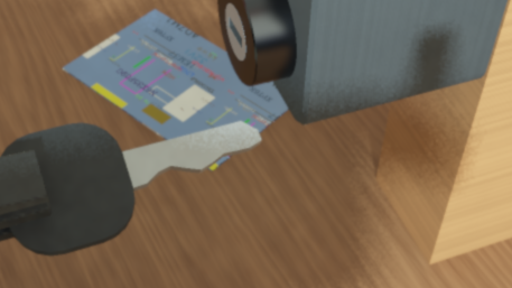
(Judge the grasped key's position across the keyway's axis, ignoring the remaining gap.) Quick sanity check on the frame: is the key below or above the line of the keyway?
Below

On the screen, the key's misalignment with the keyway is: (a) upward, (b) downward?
(b) downward

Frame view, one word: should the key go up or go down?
up

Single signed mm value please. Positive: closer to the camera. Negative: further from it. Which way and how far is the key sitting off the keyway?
25.7

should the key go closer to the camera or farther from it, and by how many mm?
farther from the camera, 25.7 mm

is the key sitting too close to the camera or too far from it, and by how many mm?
too close to the camera, 25.7 mm
